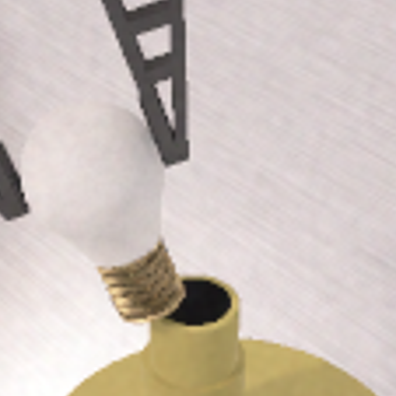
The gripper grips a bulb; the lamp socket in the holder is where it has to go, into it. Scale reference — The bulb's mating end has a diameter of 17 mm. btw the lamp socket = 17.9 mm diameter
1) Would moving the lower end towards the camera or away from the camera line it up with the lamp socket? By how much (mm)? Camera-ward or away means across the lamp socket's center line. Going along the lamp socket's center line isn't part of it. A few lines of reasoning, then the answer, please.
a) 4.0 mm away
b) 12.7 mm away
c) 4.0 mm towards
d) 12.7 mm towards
Lower end at (152,303), lamp socket at (194,301)
Gap along the axis ≈ 2.8 mm
Pushed straight in, it lands at (152,312)
Its miss has a component of 10.7 px towards the camera
Scale that way ≈ 2.68 px/mm
Offset = 10.7 / 2.68 = 4.0 mm
So: a
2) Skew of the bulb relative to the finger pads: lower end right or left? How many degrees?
0 degrees
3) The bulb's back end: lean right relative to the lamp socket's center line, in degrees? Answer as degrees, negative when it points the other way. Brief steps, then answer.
Lower end at (152,303)
50 mm back along its center line: (68,117)
If it were straight, that would be at (147,117)
The difference has a component of 81.3 px left
At about 4.83 px/mm, that's 81.3 / 4.83 = 16.8 mm
Its back end leans asin(16.8 / 50) = 20° that way, so its lower end points right
So: -20
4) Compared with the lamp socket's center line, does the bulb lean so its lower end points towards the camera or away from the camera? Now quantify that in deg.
6 degrees towards
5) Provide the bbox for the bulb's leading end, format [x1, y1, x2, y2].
[121, 283, 182, 323]
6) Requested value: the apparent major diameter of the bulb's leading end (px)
65
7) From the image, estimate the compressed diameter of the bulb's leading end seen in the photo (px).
33
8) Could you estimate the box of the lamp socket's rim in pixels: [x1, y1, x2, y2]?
[157, 278, 231, 325]
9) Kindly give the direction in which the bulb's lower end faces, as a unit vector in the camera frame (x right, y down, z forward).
[0.30, 0.77, 0.57]
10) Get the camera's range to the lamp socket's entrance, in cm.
27.2 cm
